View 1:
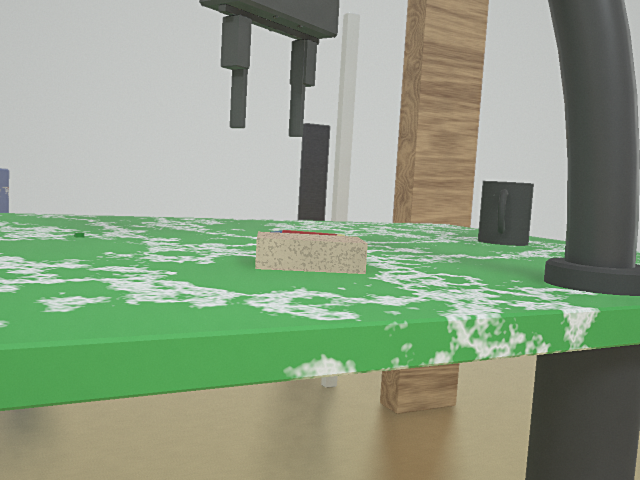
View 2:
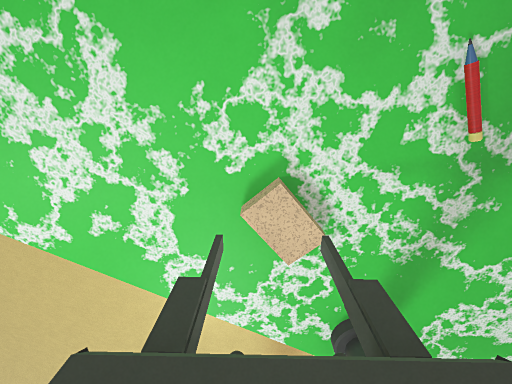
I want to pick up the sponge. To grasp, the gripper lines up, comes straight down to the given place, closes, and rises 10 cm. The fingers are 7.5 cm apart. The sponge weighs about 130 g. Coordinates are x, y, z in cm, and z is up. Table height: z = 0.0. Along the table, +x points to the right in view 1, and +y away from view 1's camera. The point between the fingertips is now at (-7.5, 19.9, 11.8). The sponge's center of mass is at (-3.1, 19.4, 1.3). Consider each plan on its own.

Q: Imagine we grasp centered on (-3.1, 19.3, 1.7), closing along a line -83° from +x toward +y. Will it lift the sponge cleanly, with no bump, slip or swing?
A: Yes.

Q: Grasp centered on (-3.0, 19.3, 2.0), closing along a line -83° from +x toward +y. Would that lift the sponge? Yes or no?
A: Yes

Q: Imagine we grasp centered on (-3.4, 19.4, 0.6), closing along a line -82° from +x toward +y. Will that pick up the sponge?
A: Yes.
